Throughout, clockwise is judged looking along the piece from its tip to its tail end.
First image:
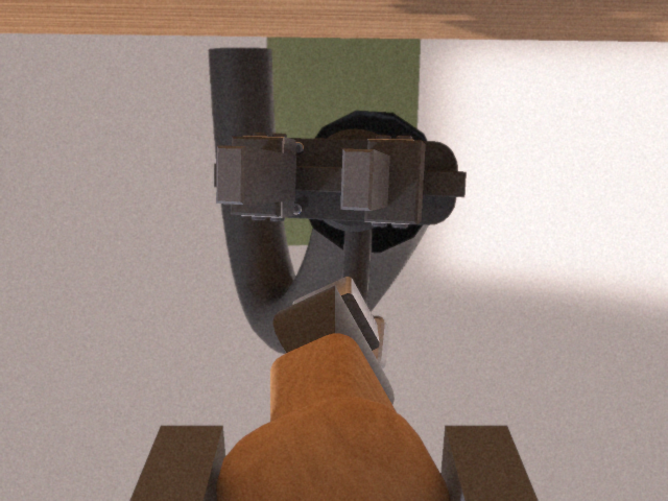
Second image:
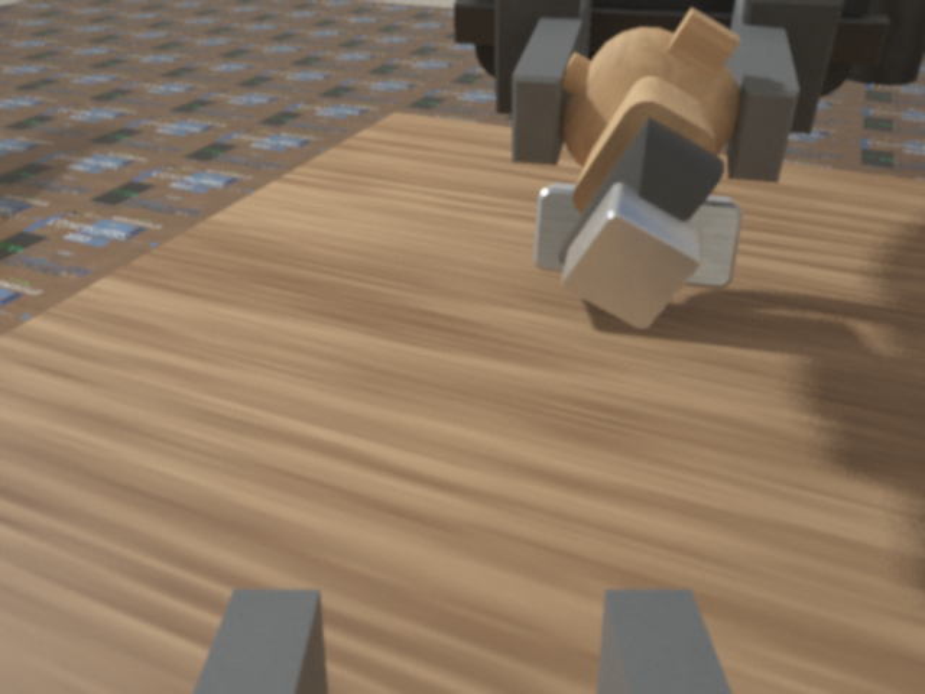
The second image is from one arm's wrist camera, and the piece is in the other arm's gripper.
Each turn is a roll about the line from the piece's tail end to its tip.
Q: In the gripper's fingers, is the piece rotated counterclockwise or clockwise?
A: Clockwise
